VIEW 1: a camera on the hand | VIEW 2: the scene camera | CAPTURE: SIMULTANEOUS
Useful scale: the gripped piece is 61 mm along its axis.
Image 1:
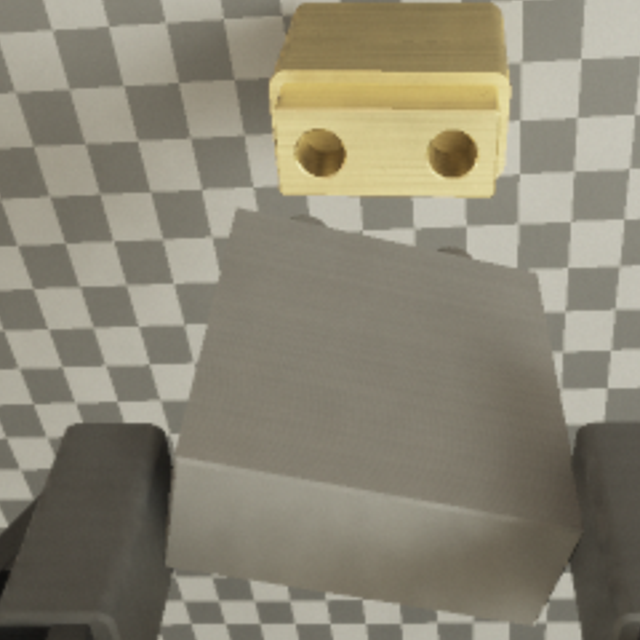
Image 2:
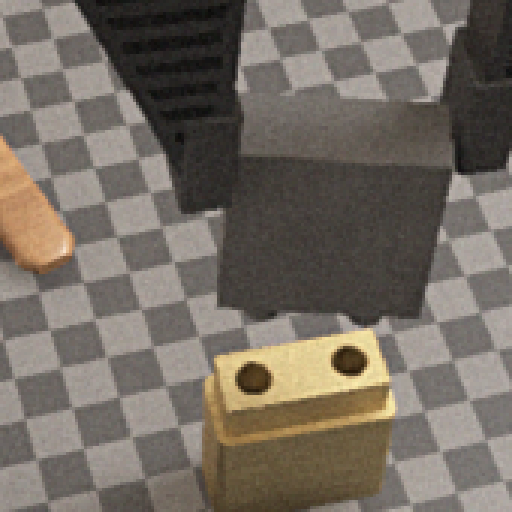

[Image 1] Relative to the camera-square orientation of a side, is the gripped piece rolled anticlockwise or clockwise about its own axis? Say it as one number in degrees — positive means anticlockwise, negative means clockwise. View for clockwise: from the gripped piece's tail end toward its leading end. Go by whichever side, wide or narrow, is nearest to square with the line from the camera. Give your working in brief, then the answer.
Across its leading end, its midline runs from (279, 232) to (473, 274)
Square to the camera, that would run from (278, 250) to (477, 256)
So it's rolled about 11° clockwise
=> -11
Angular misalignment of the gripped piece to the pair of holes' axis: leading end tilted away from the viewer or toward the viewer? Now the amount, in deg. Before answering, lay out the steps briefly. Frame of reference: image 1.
Leading end at (378, 253)
50 mm back along its center line: (371, 480)
If it were straight, that would be at (352, 481)
The difference has a component of 2.6 px toward the viewer
At about 6.5 px/mm, that's 2.6 / 6.5 = 0.4 mm
Its tail end leans asin(0.4 / 50) = 0° that way
=> 0°
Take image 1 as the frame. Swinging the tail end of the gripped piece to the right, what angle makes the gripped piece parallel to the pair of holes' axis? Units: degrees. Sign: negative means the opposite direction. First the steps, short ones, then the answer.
Leading end at (378, 253)
50 mm back along its center line: (371, 480)
If it were straight, that would be at (352, 481)
The difference has a component of 18.2 px to the right
At about 8.86 px/mm, that's 18.2 / 8.86 = 2.1 mm
Its tail end leans asin(2.1 / 50) = 2° that way, so its leading end points to the left
=> -2
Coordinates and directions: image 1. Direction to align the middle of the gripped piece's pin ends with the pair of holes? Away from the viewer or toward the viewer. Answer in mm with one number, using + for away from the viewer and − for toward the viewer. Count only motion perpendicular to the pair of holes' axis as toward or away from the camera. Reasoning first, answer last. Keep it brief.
Image 1: leading end at (378, 253), pair of holes at (386, 155)
Image 2: leading end at (312, 311), pair of holes at (301, 369)
Let g be the gap along the axis, d the offset away from image 1's camera, and s the offset to the right in image 1
s ≈ 0.5 mm
In image 1 it looks 13.8 mm out along the axis: 0.42 g + 0.91 d = 13.8
In image 2 it looks 12.5 mm out along the axis: 0.55 g - 0.82 d + 0.17 s = 12.5
Solving: g = 26.8 mm, d = 2.8 mm
=> -2.8
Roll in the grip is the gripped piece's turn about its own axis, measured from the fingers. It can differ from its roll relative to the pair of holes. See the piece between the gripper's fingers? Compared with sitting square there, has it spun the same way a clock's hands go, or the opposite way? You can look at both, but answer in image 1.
It has spun the same way as a clock's hands, by 14°.
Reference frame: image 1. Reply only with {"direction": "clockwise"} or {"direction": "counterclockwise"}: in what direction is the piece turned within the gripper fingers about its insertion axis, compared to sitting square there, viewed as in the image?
{"direction": "clockwise"}
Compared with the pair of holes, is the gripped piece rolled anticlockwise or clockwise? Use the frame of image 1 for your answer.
Clockwise
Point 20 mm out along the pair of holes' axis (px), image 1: (379, 213)
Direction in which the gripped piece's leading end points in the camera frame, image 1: [0.01, -0.69, 0.72]
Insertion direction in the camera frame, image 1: [0.06, -0.69, 0.72]
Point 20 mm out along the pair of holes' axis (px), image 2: (306, 318)
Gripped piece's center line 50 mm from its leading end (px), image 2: (337, 163)
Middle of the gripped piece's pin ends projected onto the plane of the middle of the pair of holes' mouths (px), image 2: (305, 379)
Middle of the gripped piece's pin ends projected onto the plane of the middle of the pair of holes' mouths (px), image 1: (387, 171)
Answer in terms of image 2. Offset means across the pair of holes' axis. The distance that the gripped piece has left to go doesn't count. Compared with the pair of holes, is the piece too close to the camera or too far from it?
Too close
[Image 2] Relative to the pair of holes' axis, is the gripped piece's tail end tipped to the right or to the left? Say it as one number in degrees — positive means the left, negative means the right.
-2
